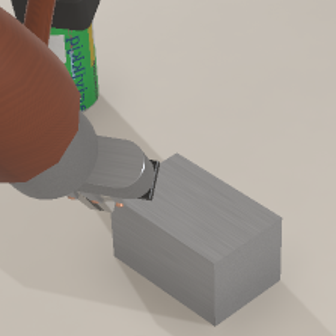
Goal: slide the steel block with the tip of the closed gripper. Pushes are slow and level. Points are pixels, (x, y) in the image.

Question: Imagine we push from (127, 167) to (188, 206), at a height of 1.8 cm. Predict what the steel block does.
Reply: It slides, and turns clockwise by about 10° (seen from above).
